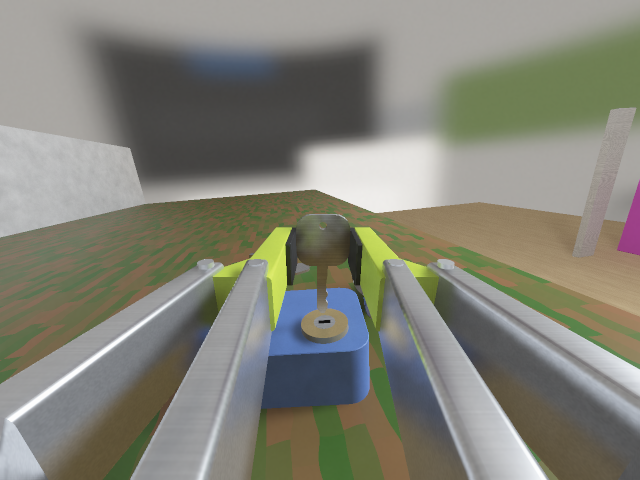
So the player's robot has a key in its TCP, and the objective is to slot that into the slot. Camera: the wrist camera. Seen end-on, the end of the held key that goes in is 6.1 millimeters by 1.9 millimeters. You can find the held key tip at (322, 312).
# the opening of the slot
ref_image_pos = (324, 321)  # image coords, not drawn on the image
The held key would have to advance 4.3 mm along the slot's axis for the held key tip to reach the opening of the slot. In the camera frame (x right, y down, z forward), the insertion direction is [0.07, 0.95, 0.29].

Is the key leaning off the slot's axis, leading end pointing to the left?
yes

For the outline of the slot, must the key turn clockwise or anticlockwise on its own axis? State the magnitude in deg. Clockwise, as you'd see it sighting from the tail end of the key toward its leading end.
Hard to tell from this view: somewhere between 8.0° clockwise and 27.0° anticlockwise. I'd look again from closer, or from another side.

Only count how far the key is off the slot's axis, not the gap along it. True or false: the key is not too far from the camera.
False

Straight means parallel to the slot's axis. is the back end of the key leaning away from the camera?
no

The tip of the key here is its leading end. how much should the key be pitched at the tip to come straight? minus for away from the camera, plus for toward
+1.9°
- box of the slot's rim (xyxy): [318, 319, 330, 323]
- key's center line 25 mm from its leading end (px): (322, 272)
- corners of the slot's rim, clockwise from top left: (318, 320), (330, 319), (330, 322), (318, 323)
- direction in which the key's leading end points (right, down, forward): [0.00, 0.95, 0.32]
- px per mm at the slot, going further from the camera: 1.1
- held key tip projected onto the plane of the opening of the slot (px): (323, 318)
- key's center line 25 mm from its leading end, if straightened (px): (319, 271)
